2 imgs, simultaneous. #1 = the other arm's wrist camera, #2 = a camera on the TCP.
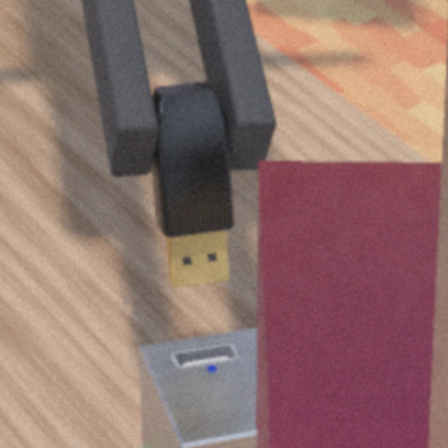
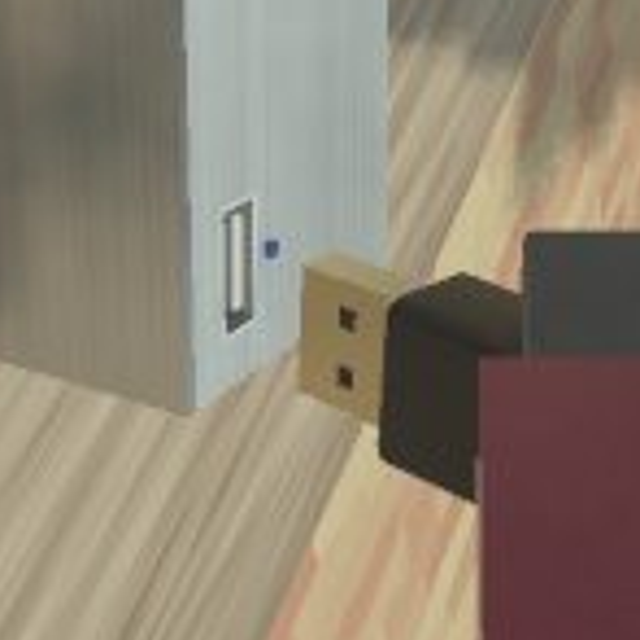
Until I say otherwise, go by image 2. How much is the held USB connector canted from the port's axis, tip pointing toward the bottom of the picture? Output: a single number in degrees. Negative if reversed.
-6
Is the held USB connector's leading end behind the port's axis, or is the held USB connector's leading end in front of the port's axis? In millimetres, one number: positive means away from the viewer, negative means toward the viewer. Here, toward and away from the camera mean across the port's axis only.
-7.2
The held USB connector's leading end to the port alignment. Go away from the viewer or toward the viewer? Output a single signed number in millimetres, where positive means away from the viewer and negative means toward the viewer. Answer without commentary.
+7.2
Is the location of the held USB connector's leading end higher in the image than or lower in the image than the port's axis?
lower
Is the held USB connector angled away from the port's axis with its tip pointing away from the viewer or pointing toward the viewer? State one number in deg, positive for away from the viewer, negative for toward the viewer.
+9
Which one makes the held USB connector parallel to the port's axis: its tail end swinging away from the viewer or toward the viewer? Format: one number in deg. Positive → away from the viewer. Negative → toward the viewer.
+9
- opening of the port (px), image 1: [205, 355]
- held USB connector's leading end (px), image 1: [199, 281]
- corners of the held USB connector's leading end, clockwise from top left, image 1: [169, 281], [225, 273], [229, 280], [173, 289]
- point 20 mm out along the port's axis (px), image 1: [205, 273]
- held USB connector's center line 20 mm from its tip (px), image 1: [192, 189]
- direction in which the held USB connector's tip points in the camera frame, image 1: [0.05, 0.93, 0.37]
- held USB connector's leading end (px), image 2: [315, 320]
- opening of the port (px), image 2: [238, 267]
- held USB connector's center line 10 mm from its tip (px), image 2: [401, 357]
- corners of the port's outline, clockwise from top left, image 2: [222, 214], [252, 197], [254, 317], [225, 336]
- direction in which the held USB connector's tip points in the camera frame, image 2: [-0.78, -0.25, 0.57]
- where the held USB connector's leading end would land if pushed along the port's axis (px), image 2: [188, 287]
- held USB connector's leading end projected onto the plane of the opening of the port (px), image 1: [199, 335]
